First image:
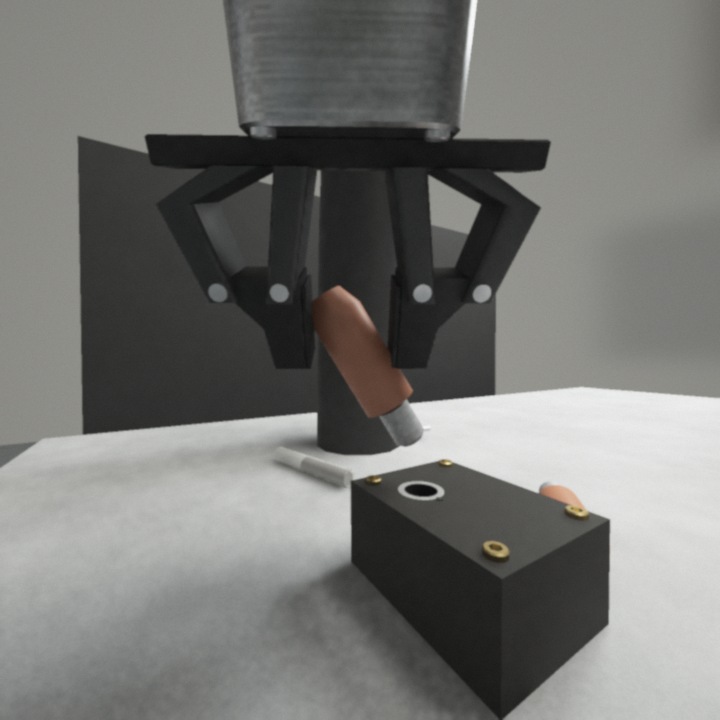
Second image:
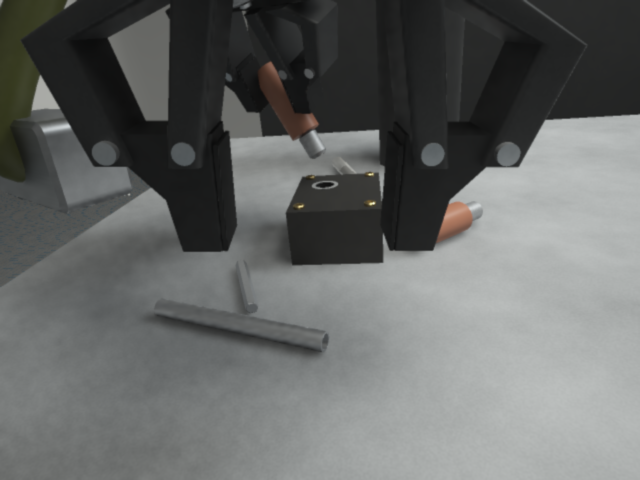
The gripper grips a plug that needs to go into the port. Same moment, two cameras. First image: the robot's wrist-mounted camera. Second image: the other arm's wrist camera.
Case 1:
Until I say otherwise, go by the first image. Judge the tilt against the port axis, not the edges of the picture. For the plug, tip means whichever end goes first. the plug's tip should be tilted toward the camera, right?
yes
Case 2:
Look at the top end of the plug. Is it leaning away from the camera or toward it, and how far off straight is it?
Toward the camera, 10 degrees
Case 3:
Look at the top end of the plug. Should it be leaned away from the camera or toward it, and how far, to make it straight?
Away from the camera, 10 degrees
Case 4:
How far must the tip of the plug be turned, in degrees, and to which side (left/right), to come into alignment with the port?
30 degrees, left
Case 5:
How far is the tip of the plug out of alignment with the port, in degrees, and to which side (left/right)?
30 degrees, right
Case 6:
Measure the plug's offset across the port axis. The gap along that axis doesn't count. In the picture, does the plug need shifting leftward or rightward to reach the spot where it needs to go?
It needs shifting rightward.
